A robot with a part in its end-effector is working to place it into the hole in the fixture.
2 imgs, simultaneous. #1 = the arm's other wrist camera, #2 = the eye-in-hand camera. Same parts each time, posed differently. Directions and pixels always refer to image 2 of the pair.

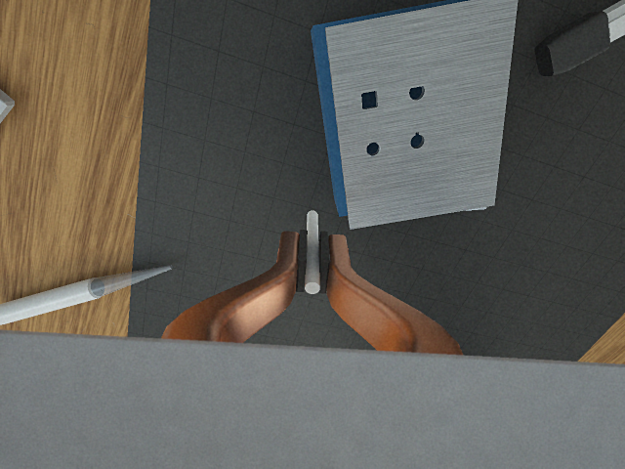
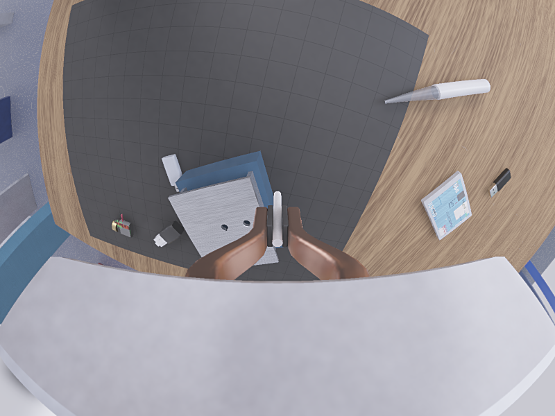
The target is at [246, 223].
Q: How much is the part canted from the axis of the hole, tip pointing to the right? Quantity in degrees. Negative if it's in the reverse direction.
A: -2
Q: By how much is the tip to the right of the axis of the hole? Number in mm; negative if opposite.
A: +15
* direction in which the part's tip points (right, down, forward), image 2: [0.00, -0.51, 0.86]
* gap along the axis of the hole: 5 mm

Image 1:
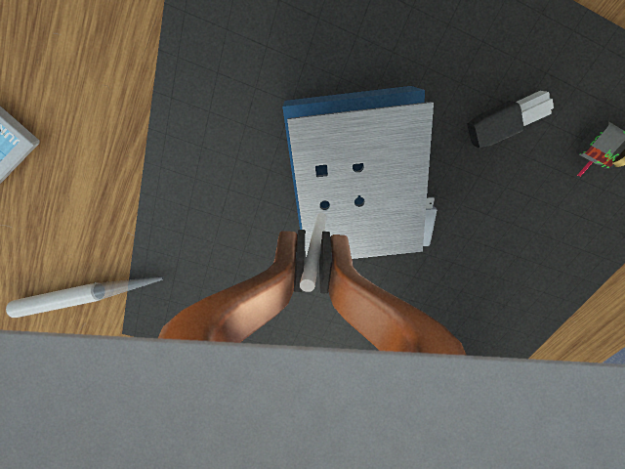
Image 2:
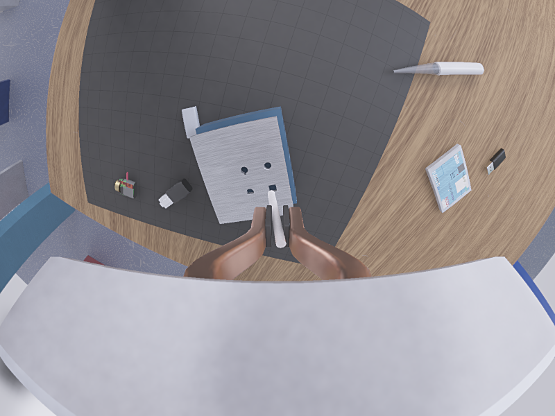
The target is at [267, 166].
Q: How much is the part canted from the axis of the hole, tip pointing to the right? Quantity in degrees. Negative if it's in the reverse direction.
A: -8
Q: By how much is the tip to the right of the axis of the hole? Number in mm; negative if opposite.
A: +5
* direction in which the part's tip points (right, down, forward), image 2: [-0.12, -0.53, 0.84]
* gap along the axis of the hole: 27 mm

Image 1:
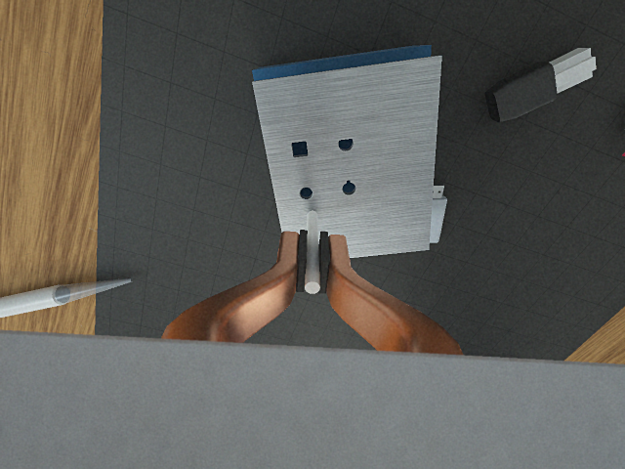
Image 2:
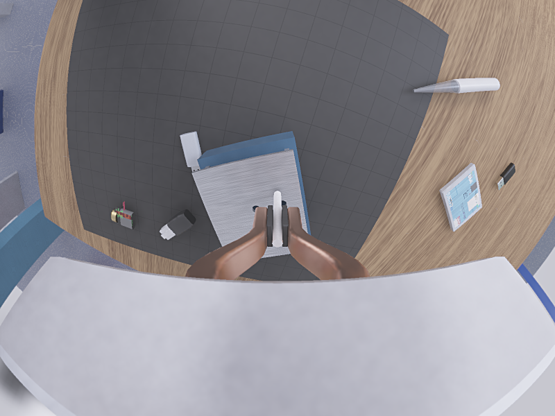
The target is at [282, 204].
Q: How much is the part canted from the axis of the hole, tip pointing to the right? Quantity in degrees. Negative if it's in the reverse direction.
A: 0
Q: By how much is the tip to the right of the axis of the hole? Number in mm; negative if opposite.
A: -3
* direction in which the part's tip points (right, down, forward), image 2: [0.00, -0.51, 0.86]
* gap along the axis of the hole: 2 mm

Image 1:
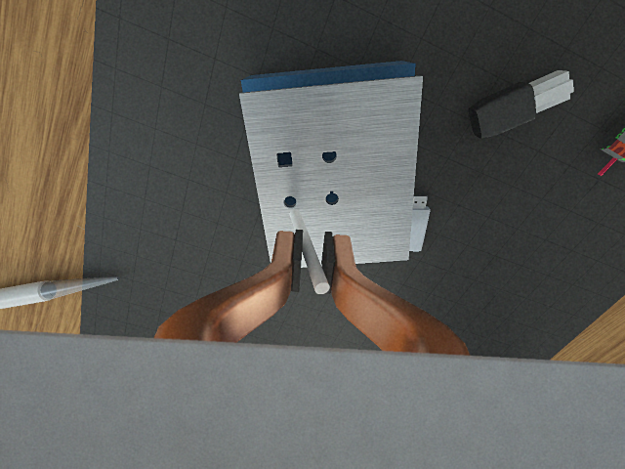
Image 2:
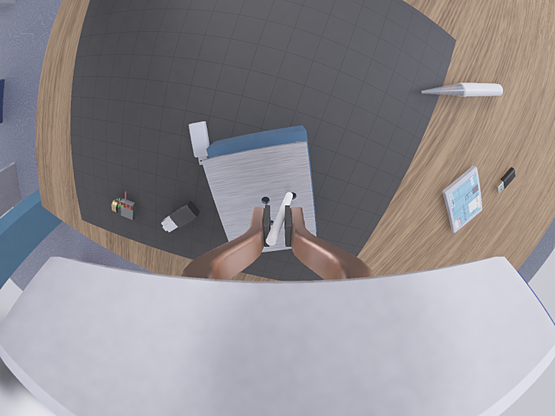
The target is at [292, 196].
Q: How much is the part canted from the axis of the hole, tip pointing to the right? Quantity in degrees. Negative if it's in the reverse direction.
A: +12
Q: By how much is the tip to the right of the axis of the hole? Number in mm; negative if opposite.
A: -2
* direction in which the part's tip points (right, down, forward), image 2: [0.22, -0.48, 0.85]
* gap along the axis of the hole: 4 mm
